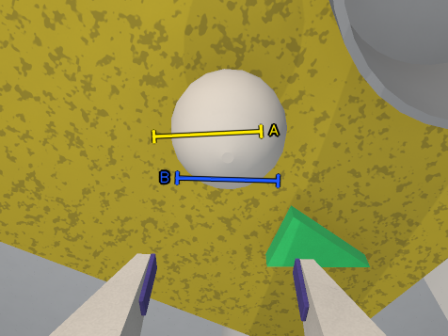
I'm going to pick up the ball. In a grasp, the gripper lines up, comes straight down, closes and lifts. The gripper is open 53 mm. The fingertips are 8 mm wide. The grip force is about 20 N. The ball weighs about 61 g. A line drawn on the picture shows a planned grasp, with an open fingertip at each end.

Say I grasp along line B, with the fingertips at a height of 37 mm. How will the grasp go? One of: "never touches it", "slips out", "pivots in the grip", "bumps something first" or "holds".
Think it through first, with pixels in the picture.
Open fingertips: (177, 177) and (278, 180)
Way in: clear.
The fingers overlap it by 13 mm from their tips.
They meet a corner or a slope.
That's too steep for friction to hold.
Answer: slips out
